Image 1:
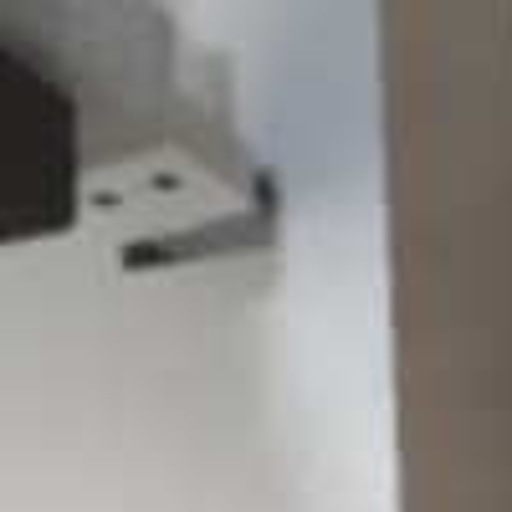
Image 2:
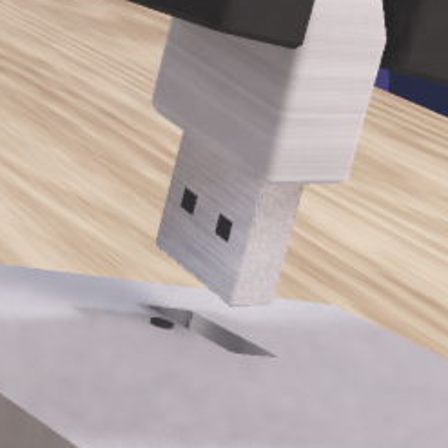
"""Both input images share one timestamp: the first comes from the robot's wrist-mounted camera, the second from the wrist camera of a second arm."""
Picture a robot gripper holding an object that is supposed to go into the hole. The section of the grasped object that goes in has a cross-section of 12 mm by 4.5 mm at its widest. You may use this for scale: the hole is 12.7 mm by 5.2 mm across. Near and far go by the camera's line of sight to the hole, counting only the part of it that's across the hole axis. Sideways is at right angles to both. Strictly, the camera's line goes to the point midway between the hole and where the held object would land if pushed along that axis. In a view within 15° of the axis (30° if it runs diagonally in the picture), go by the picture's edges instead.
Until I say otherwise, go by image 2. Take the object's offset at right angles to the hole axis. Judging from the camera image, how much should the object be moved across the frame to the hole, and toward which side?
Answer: 1.2 mm toward the right

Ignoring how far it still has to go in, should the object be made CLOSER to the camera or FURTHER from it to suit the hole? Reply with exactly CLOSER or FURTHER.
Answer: CLOSER

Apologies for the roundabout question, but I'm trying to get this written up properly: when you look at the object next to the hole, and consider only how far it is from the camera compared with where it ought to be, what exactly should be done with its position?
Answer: Move it closer to the camera

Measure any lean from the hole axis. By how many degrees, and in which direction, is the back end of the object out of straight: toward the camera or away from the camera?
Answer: 12°, toward the camera
